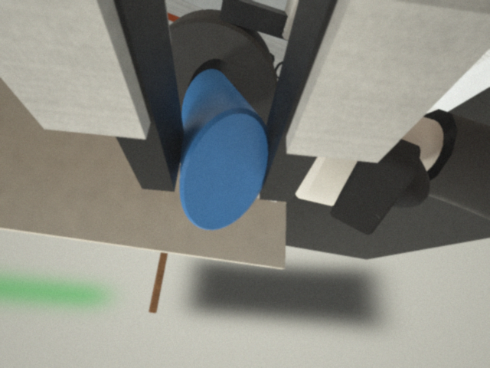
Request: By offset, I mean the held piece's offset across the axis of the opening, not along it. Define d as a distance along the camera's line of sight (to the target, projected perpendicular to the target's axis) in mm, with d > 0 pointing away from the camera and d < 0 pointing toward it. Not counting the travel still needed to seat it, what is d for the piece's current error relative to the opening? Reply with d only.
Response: 1.4
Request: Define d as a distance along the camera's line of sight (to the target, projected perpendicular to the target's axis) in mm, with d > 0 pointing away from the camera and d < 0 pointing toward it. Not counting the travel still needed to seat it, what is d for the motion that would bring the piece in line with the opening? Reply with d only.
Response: -1.4
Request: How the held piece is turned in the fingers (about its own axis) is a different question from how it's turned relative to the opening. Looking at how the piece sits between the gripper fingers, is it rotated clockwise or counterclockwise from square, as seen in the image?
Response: Clockwise
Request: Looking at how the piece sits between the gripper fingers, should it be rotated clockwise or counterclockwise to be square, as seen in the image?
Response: Counterclockwise
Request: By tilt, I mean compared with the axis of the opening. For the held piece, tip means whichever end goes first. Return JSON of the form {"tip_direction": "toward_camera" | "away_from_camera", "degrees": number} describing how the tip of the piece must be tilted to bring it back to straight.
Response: {"tip_direction": "toward_camera", "degrees": 13}
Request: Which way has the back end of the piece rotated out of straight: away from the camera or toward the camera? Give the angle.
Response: Toward the camera, 13°
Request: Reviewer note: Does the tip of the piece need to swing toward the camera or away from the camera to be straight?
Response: The tip needs to swing 13° toward the camera.
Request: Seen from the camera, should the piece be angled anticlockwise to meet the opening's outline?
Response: No
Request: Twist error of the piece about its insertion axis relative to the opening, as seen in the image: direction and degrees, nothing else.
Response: counterclockwise 3°
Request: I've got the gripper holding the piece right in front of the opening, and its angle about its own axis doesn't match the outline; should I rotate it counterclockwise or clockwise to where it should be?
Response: Rotate it 3° clockwise.
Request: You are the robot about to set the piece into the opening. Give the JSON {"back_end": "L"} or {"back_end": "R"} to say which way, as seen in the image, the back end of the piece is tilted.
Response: {"back_end": "R"}
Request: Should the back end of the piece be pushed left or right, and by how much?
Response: Left, 7°
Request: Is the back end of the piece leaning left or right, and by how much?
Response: Right, 7°
